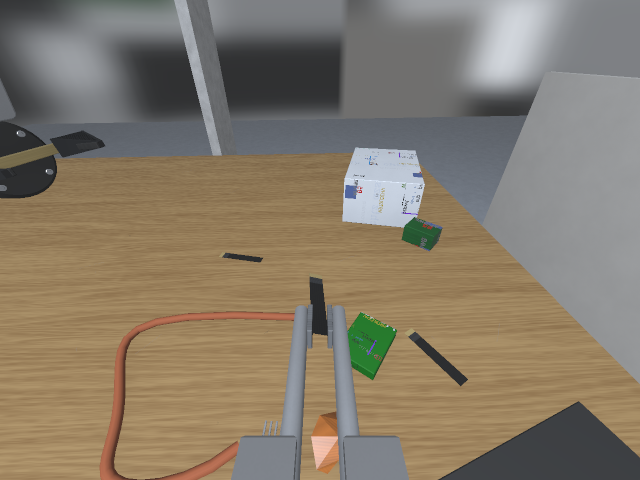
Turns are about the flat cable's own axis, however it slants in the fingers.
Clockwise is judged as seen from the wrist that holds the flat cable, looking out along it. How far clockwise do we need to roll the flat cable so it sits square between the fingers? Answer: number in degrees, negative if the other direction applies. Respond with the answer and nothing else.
-16
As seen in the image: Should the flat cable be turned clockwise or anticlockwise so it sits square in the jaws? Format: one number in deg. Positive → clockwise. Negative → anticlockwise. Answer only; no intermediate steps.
-16
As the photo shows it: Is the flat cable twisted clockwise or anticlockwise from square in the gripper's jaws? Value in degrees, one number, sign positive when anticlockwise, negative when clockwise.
-16
